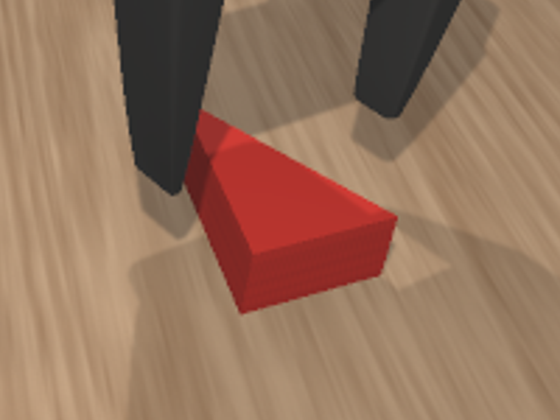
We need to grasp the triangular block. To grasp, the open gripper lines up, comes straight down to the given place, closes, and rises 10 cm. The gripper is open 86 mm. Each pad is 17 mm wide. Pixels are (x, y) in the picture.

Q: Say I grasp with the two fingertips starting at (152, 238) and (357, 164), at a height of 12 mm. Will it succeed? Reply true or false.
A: true
